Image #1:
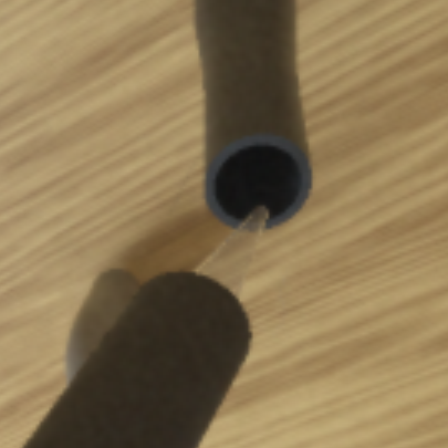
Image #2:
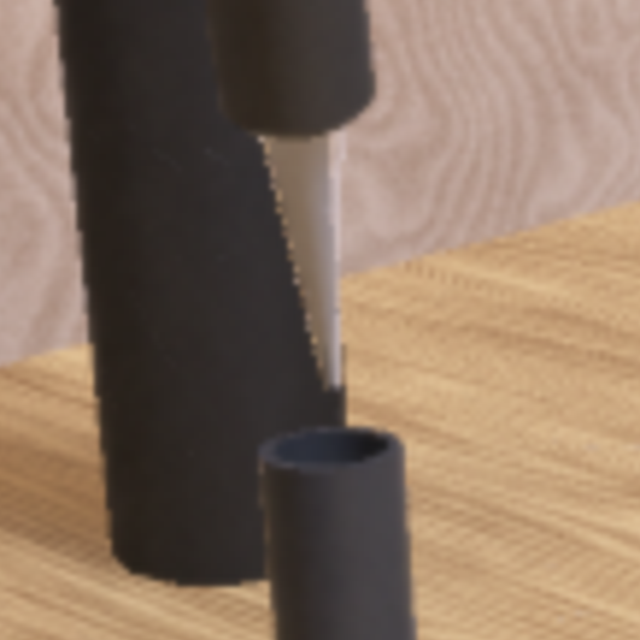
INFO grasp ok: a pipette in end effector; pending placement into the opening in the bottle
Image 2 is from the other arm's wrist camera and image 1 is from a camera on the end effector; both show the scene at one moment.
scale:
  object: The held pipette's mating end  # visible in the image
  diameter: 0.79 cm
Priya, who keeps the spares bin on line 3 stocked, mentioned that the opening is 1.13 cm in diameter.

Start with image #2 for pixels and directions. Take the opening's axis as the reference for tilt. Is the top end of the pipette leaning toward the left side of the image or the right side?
Left side
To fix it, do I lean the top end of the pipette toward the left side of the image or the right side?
Right side
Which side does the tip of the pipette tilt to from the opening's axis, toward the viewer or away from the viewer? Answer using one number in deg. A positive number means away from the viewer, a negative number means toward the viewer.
18
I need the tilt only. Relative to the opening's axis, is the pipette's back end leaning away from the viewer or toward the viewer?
toward
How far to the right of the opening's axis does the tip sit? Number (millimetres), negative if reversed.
0.5
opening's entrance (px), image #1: (257, 184)
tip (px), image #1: (262, 211)
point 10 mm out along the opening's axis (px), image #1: (260, 223)
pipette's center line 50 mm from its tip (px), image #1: (127, 424)
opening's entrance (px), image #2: (331, 447)
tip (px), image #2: (331, 385)
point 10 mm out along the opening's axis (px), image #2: (323, 346)
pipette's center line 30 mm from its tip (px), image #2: (298, 105)
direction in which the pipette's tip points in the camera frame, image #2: [0.03, 0.76, 0.65]
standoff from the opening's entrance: 6.1 mm
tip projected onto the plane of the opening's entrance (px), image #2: (335, 446)
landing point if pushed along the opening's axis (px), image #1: (260, 188)
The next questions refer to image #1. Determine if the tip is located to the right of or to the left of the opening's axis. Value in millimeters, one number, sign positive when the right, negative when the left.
0.4
